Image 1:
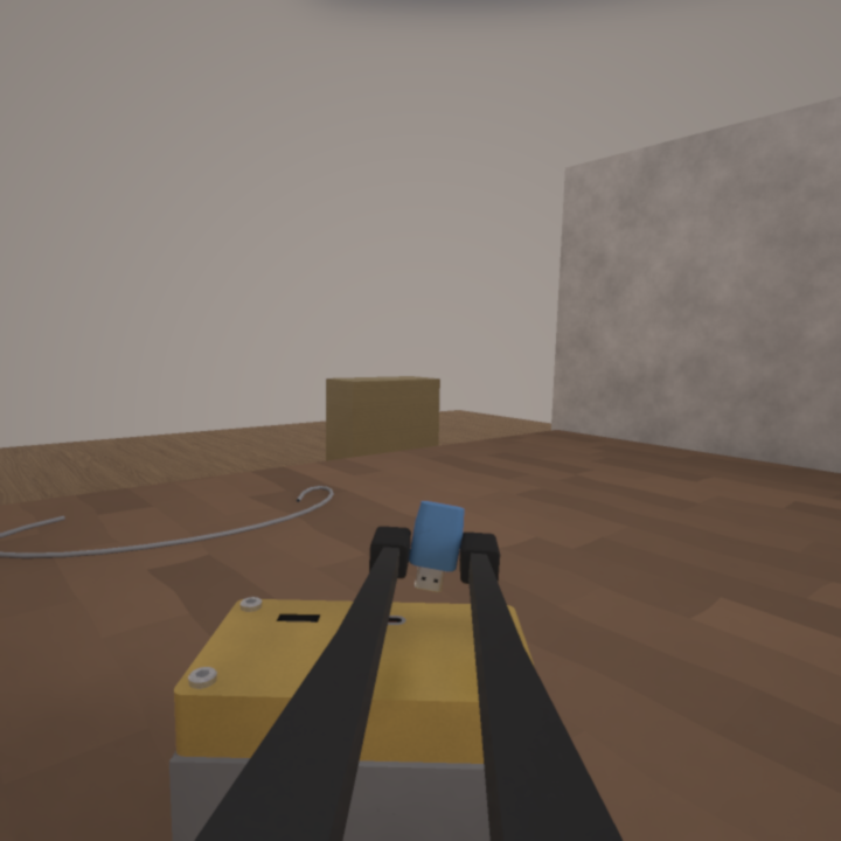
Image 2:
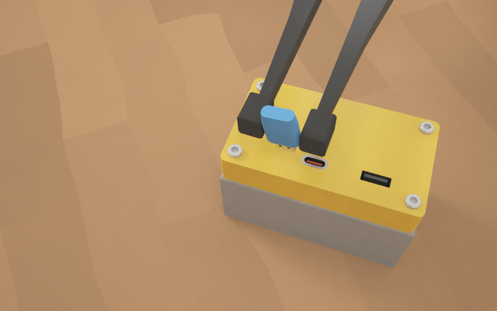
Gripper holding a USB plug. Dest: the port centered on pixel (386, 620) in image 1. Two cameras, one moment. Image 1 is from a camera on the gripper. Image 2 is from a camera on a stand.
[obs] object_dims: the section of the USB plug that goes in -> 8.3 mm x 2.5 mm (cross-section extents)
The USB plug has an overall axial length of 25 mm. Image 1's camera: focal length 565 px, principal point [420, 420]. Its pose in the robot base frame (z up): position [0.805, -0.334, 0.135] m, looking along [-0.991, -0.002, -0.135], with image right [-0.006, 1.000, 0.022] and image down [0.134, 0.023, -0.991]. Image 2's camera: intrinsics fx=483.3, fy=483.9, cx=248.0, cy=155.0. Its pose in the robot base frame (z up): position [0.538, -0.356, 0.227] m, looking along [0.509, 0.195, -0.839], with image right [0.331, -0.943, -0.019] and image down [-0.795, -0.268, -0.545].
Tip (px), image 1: [427, 589]
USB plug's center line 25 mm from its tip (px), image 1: [442, 506]
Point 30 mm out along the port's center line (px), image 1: [388, 521]
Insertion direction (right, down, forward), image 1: [-0.02, 0.99, 0.13]
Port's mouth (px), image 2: [314, 161]
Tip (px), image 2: [286, 148]
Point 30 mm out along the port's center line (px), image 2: [322, 118]
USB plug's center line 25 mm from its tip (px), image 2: [277, 113]
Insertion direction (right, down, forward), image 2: [0.02, 0.54, 0.84]
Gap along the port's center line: 0.0085 m
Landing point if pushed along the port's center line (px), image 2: [285, 159]
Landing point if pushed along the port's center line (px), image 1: [427, 616]

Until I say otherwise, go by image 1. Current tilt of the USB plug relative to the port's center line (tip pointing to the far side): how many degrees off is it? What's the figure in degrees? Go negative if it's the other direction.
-6

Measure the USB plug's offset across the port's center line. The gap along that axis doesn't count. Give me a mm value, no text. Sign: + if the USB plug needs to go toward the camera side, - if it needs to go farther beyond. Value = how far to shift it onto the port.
2.6

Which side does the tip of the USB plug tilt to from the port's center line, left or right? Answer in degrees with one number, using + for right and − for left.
-9

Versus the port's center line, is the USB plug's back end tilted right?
Yes

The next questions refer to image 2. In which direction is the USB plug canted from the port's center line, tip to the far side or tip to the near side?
Far side

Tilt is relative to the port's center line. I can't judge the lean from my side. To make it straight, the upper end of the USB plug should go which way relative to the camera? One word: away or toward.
away
